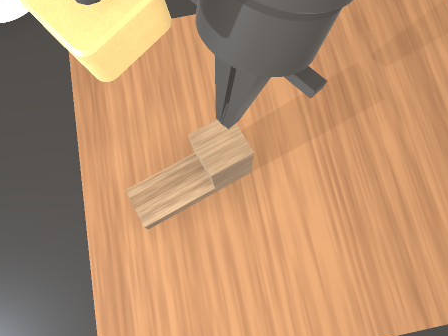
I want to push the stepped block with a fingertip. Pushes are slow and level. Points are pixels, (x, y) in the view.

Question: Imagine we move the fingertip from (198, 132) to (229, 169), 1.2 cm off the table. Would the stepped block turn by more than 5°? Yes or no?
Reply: Yes
